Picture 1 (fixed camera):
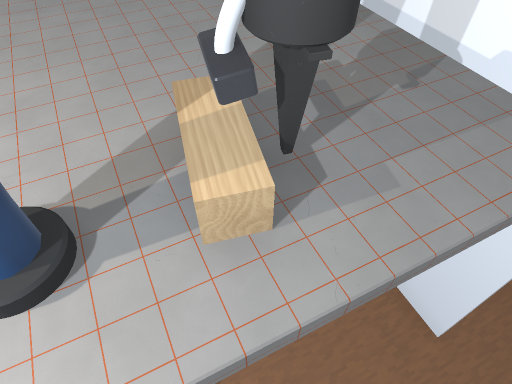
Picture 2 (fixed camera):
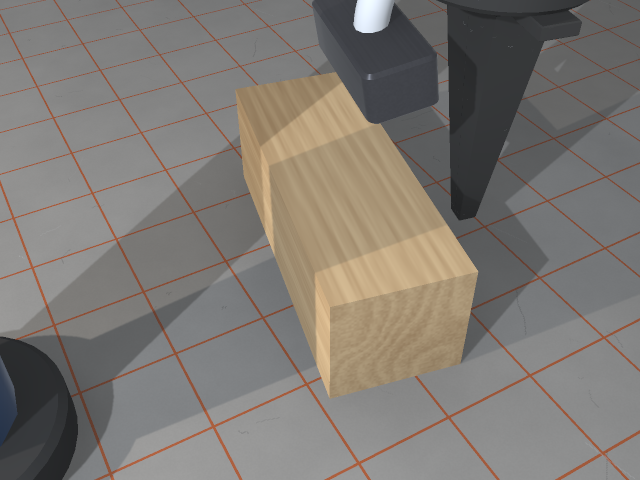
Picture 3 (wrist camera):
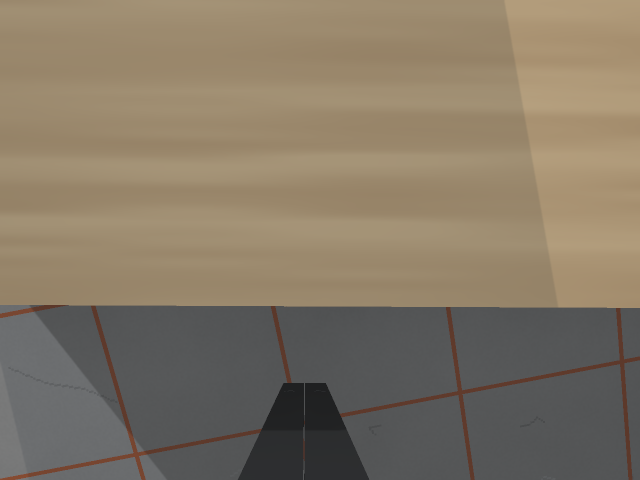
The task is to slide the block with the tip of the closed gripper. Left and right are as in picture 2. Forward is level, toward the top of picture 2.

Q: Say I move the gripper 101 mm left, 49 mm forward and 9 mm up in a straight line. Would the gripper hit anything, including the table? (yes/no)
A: yes
